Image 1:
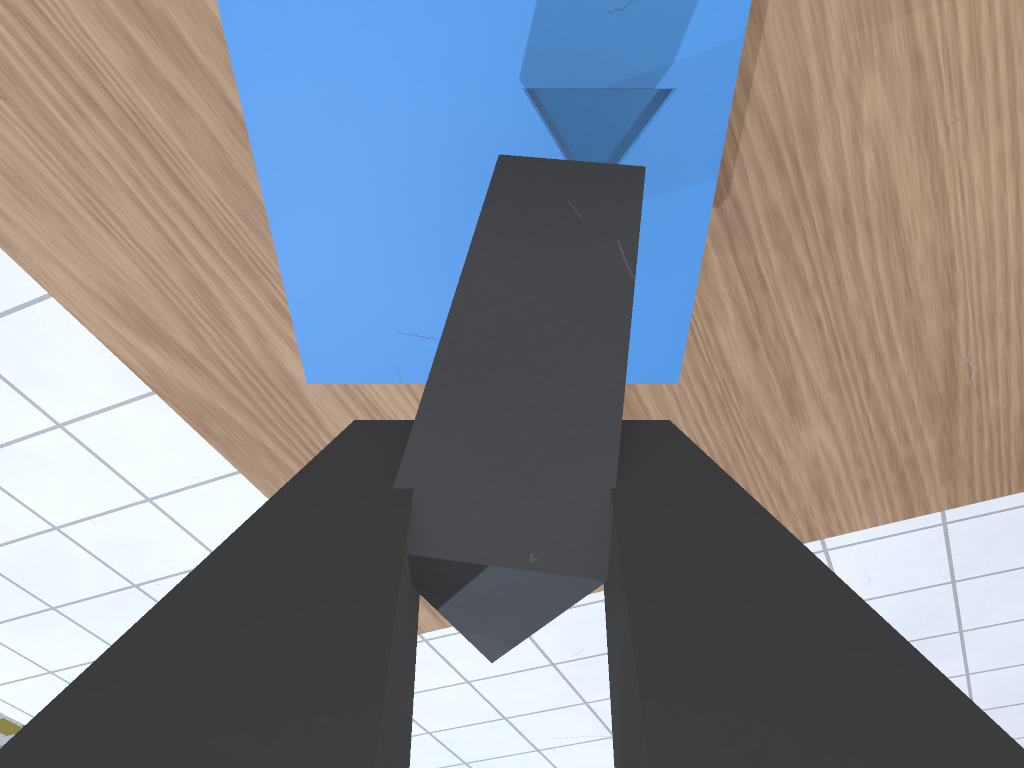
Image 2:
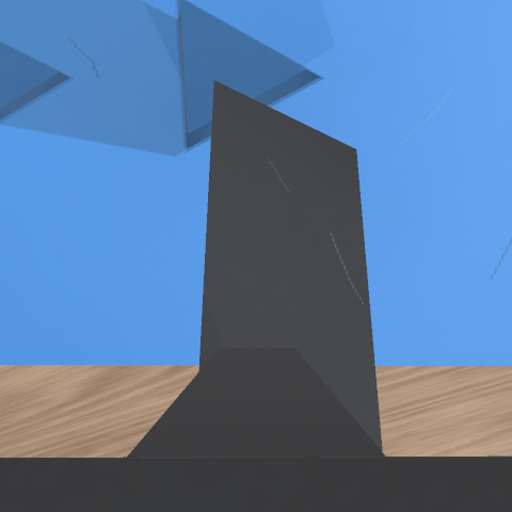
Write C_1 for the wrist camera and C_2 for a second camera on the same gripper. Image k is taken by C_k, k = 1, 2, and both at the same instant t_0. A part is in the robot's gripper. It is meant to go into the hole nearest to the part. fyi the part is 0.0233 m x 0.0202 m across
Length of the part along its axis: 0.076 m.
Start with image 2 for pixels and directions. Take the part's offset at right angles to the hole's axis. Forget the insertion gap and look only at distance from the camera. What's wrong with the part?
Too far from the camera.
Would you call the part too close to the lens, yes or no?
No
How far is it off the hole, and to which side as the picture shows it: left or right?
6 mm to the right
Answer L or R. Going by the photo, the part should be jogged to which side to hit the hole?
L
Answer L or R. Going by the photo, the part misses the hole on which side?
R
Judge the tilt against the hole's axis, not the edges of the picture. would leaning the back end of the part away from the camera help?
no
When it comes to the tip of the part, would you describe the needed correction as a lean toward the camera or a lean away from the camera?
Away
